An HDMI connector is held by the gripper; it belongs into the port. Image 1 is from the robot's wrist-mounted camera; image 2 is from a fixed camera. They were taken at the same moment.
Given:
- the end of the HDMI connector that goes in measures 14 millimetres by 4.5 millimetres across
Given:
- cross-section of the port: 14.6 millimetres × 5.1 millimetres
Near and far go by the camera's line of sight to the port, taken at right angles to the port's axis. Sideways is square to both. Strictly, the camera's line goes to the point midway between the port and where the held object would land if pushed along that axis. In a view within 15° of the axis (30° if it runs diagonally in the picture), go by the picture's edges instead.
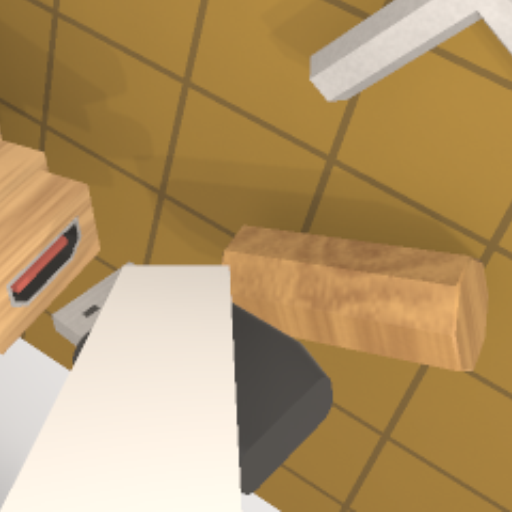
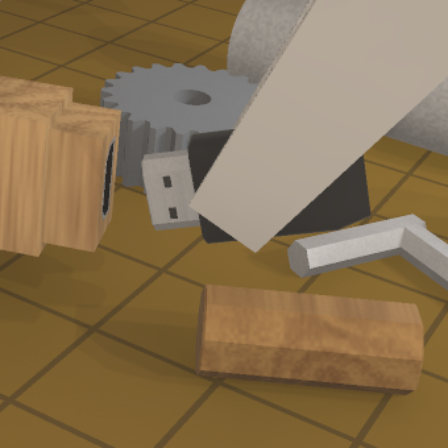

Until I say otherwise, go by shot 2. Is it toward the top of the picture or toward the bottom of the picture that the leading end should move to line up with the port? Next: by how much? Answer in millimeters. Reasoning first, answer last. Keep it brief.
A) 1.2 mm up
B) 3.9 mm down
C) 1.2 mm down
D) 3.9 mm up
Leading end at (148, 194), port at (107, 180)
Gap along the axis ≈ 8.4 mm
Pushed straight in, it lands at (103, 186)
Its miss has a component of 6.5 px toward the bottom of the picture
Scale that way ≈ 5.45 px/mm
Offset = 6.5 / 5.45 = 1.2 mm
Final answer: A
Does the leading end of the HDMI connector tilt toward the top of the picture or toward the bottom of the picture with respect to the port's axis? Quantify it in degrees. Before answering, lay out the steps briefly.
Leading end at (148, 194)
30 mm back along its center line: (314, 176)
If it were straight, that would be at (313, 225)
The difference has a component of 48.2 px toward the top of the picture
At about 5.67 px/mm, that's 48.2 / 5.67 = 8.5 mm
Its back end leans asin(8.5 / 30) = 16° that way, so its leading end points toward the bottom of the picture
Final answer: Down, 16°
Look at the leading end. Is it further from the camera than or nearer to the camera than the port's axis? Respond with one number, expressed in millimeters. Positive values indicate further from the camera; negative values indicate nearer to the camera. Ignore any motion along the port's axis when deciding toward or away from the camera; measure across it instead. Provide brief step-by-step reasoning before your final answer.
Shot 2: leading end at (148, 194), port at (107, 180)
Shot 1: leading end at (94, 298), port at (47, 265)
Let g be the gap along the axis, d the offset away from shot 2's camera, and s the offset downward in shot 2
s ≈ 1.2 mm
In shot 2 it looks 7.7 mm out along the axis: 0.98 g + 0.18 d = 7.7
In shot 1 it looks 2.1 mm across the axis (down is positive): -0.91 d - 0.41 s = 2.1
Solving: g = 8.4 mm, d = -2.8 mm
Final answer: -2.8
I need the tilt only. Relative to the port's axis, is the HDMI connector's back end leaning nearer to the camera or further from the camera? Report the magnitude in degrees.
Nearer, 3°
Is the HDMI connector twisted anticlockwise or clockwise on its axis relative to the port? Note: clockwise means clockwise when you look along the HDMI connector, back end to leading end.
Clockwise
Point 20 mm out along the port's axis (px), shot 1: (158, 305)
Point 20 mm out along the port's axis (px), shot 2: (214, 200)
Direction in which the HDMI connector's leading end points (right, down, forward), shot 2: [-0.97, 0.12, 0.19]
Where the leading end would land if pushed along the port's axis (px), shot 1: (49, 282)
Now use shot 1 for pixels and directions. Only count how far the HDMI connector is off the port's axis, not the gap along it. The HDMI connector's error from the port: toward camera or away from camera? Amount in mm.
Away from camera, 2.3 mm.
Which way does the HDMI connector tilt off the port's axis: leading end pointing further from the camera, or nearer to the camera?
Further
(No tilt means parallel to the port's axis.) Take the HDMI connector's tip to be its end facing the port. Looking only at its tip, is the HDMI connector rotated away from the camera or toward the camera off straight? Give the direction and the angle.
Away from the camera, 14°
